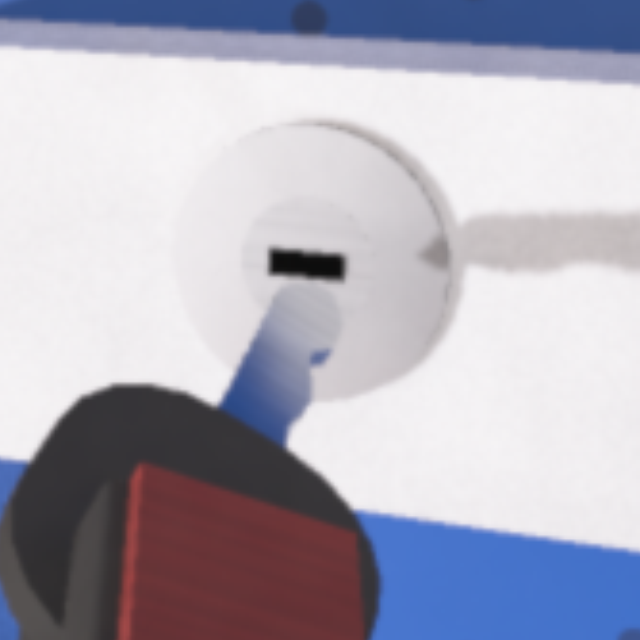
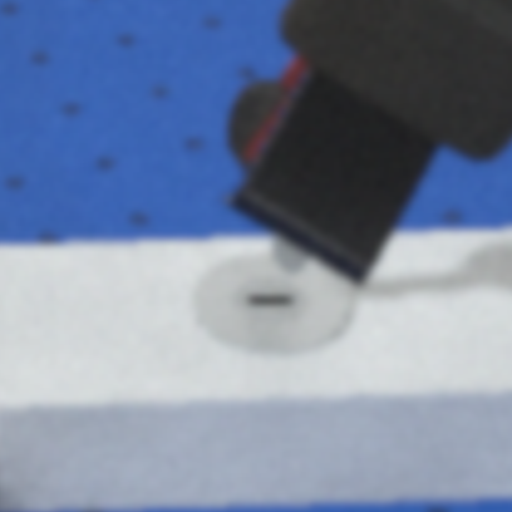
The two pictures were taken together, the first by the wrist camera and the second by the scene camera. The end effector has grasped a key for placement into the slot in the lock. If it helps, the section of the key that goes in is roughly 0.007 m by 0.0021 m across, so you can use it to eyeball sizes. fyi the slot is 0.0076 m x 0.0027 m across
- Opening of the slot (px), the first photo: (306, 264)
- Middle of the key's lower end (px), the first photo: (318, 296)
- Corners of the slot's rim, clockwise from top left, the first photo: (268, 246), (346, 254), (345, 282), (267, 274)
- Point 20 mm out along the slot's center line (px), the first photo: (247, 322)
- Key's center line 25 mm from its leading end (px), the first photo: (236, 468)
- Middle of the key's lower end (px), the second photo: (290, 268)
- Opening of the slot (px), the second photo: (270, 300)
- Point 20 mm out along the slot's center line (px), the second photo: (275, 209)
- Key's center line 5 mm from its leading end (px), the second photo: (292, 251)
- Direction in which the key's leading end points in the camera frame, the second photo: [0.08, 0.60, 0.80]
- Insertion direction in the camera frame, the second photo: [0.07, 0.80, 0.60]
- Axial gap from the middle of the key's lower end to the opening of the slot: 8 mm
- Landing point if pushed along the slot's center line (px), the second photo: (288, 302)
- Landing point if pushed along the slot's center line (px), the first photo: (337, 275)
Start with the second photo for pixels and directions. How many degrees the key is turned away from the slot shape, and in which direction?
30° clockwise
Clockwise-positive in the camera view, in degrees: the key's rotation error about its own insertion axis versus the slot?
30°
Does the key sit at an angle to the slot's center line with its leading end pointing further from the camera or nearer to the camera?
Further
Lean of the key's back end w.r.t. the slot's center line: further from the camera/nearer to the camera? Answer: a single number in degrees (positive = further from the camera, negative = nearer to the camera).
-16
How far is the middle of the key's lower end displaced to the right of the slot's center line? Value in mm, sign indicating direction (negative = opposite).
3
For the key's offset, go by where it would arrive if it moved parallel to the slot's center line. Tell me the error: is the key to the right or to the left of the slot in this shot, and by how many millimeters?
To the right, 3 millimeters
